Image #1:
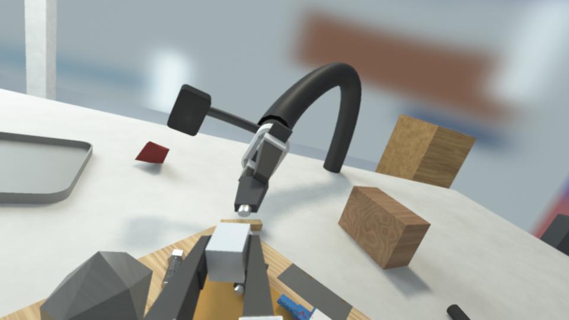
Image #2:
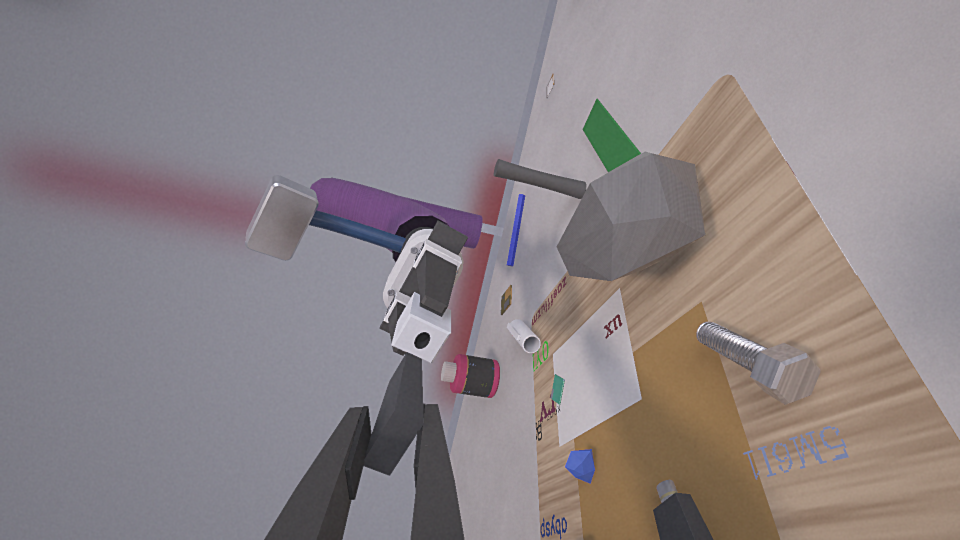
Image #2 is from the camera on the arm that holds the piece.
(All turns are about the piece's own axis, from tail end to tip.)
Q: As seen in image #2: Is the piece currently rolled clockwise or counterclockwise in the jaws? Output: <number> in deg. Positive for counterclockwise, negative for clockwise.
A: -31
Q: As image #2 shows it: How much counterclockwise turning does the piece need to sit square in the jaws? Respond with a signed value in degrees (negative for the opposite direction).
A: 31
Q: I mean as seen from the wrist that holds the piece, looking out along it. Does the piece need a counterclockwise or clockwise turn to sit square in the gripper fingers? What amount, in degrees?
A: Counterclockwise, 31°
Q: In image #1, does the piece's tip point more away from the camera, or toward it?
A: Toward
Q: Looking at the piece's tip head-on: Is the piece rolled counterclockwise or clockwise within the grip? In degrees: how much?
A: Counterclockwise, 31°
